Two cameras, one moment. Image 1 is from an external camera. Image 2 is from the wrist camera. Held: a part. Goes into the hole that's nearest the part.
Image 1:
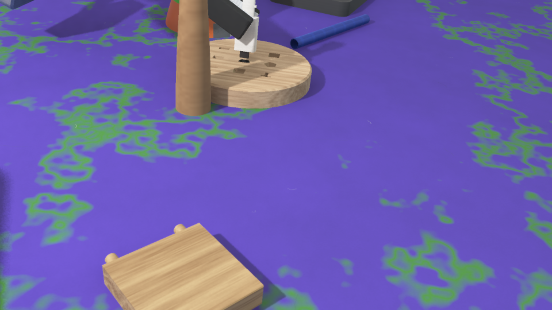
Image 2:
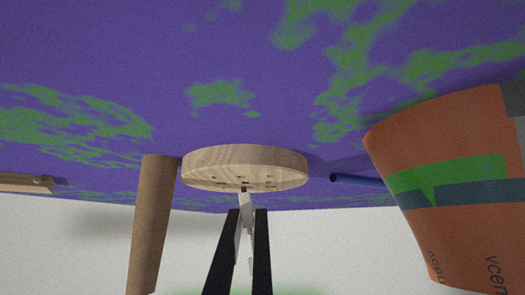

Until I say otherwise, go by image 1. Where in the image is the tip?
(244, 57)

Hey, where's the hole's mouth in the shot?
(244, 60)

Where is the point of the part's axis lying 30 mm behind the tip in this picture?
(247, 15)

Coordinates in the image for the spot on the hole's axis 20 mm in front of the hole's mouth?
(245, 34)

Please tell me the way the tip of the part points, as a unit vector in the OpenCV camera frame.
[-0.10, 0.91, 0.40]

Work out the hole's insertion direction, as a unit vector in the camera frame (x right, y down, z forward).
[-0.09, 0.84, 0.54]

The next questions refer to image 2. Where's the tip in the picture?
(243, 187)

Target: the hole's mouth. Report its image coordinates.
(245, 182)

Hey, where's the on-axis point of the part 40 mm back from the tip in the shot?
(251, 243)

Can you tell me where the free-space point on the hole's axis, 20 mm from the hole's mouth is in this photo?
(245, 209)

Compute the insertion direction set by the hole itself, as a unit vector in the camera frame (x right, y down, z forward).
[-0.01, -0.94, 0.34]

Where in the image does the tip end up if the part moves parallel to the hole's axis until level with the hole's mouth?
(243, 182)

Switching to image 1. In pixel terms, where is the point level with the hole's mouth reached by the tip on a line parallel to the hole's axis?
(244, 61)

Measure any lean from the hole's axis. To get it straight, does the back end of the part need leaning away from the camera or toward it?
Toward the camera

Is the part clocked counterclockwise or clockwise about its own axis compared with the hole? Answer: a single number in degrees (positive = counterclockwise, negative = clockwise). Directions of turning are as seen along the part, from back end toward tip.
-3

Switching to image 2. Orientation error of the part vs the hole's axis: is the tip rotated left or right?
left

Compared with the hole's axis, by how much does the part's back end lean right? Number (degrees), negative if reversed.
+9
